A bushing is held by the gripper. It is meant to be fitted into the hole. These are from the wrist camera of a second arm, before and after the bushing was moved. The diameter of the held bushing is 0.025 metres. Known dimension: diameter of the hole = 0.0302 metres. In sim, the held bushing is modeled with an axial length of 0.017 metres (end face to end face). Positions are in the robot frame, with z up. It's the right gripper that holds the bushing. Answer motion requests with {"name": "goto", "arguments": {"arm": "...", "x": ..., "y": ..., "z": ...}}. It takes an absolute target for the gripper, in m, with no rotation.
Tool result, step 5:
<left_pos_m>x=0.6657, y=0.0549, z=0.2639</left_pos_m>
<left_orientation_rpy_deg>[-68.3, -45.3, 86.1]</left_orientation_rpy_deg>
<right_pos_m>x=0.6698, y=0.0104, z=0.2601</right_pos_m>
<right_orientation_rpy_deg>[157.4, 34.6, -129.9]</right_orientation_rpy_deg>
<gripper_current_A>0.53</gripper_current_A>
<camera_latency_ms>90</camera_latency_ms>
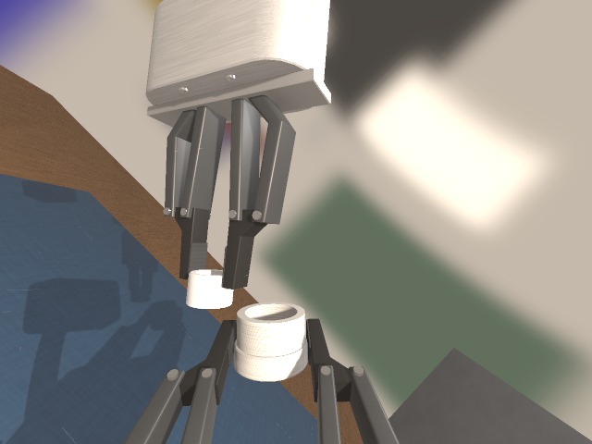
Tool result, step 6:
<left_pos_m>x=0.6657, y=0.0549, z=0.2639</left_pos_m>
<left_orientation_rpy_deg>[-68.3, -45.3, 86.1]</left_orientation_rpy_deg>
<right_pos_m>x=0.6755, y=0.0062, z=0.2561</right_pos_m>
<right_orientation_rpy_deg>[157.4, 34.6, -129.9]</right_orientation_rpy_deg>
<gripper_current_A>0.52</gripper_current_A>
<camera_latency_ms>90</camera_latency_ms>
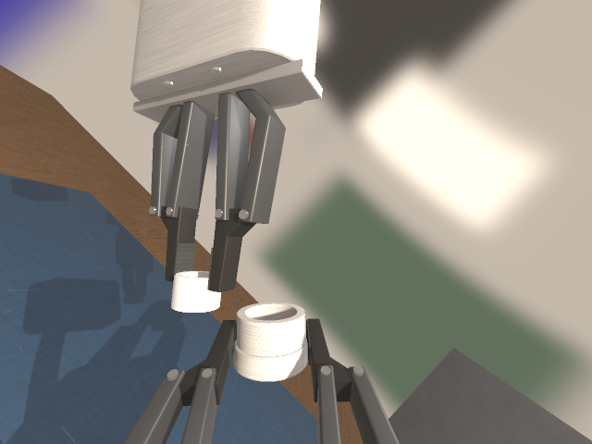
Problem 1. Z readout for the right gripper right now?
0.2561 m
